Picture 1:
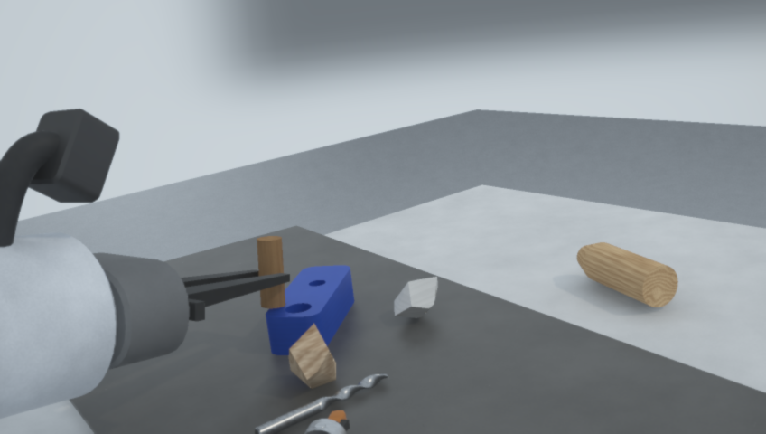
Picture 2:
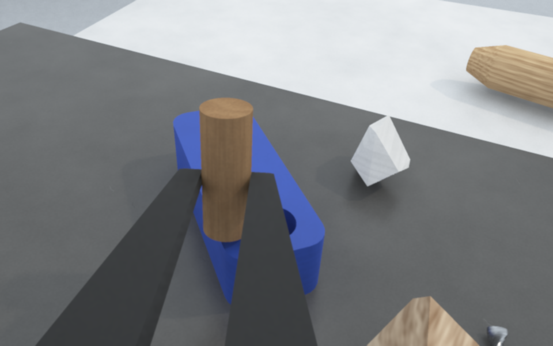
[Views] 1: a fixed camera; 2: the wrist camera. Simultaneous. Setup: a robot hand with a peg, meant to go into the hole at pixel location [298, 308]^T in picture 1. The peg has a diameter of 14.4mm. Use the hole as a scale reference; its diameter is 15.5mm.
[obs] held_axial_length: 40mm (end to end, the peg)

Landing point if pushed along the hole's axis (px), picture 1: (273, 308)
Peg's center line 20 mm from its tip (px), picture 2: (226, 171)
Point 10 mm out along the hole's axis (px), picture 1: (295, 291)
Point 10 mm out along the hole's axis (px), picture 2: (273, 198)

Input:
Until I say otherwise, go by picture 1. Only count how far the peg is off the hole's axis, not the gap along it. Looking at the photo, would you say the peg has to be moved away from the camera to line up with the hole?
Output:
No

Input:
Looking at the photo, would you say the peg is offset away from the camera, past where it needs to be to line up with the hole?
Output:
Yes
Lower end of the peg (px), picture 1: (273, 305)
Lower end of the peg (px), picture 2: (226, 227)

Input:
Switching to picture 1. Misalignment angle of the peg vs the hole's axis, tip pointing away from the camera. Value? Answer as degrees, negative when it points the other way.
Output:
-5

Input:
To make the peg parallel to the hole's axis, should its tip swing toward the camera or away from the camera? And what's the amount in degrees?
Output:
5 degrees away
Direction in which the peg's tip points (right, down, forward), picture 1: [0.04, 0.99, 0.16]
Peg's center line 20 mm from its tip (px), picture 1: (271, 271)
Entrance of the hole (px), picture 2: (272, 222)
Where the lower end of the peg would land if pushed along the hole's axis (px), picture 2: (226, 232)

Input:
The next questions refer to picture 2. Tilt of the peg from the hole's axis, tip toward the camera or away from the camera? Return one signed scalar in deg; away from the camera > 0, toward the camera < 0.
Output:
-7

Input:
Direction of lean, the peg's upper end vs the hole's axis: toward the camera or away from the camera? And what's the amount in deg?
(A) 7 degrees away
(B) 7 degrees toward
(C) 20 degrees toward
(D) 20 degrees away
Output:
A
